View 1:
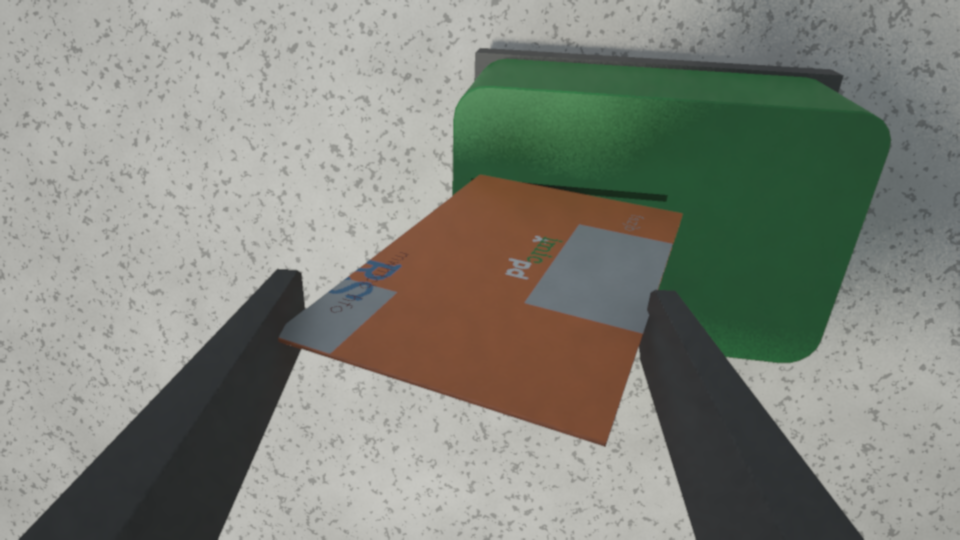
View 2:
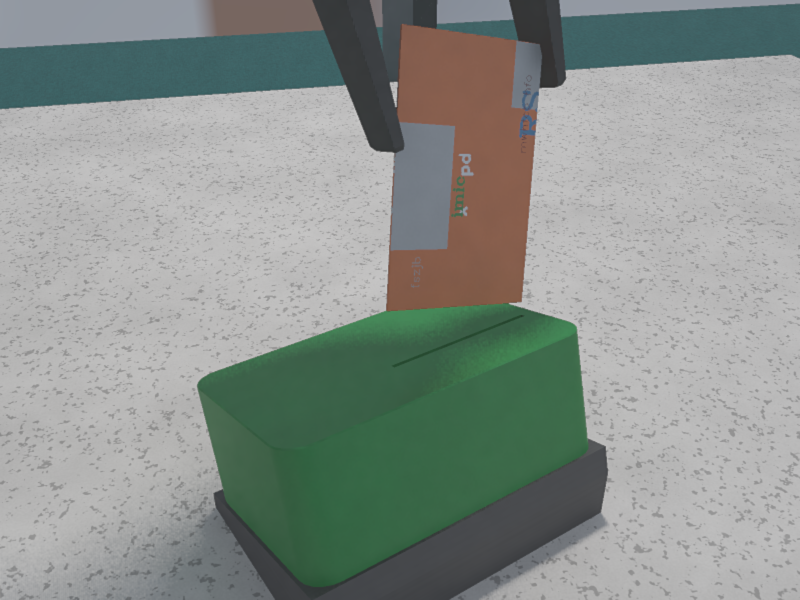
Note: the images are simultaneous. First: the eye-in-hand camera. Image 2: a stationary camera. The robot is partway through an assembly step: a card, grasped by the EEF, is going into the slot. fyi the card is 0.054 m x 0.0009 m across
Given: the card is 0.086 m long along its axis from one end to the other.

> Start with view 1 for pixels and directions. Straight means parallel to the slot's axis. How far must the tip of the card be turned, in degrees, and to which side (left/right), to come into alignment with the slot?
14.2 degrees, left
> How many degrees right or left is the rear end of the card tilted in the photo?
14.2° left.
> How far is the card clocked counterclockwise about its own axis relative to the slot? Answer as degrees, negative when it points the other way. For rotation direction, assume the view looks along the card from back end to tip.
-0.9
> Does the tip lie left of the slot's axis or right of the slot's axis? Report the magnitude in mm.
Right, 2.4 mm
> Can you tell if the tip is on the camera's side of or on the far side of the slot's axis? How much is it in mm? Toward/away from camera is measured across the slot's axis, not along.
Camera's side, 3.8 mm
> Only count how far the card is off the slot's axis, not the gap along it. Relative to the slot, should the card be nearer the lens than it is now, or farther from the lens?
Farther
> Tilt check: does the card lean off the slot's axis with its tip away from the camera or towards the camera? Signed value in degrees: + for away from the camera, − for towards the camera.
0.7
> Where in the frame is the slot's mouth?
(567, 189)
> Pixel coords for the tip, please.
(575, 194)
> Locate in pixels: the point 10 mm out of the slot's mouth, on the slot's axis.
(566, 202)
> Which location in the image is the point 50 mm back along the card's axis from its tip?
(508, 278)
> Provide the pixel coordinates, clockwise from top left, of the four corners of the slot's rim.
(472, 178), (666, 194), (665, 201), (471, 185)
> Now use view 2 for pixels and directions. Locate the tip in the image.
(457, 306)
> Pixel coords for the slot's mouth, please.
(460, 339)
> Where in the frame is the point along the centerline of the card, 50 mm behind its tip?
(467, 152)
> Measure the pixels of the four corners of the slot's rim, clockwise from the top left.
(391, 365), (520, 314), (524, 316), (395, 367)
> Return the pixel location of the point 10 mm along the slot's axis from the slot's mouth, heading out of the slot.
(456, 312)
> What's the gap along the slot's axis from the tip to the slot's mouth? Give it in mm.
13.5 mm
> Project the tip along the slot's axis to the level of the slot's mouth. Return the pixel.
(462, 344)
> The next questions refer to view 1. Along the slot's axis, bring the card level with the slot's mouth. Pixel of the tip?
(576, 177)
